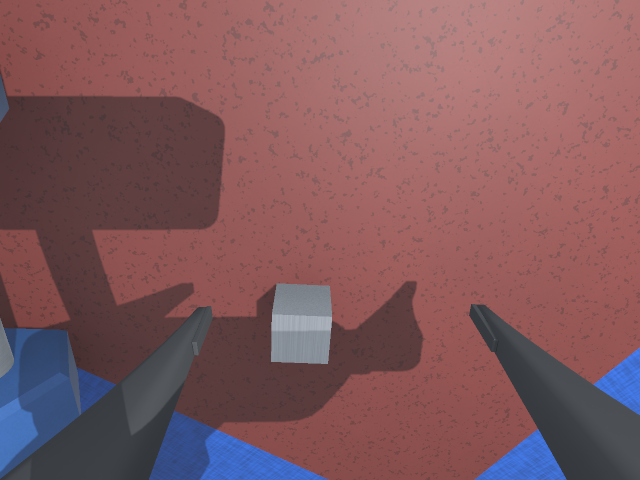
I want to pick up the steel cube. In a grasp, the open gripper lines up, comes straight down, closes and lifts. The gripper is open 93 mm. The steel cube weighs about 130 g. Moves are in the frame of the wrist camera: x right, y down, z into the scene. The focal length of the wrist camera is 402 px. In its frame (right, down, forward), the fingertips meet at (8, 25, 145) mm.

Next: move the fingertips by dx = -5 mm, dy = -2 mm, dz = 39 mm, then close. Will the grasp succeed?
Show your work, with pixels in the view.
Open fingertips: (224, 291) and (427, 289)
Their height above the table: 8 mm
Way in: clear.
The fingers overlap it by 17 mm from their tips.
They only catch its edge, so the first finger pushes it aside.
Answer: No
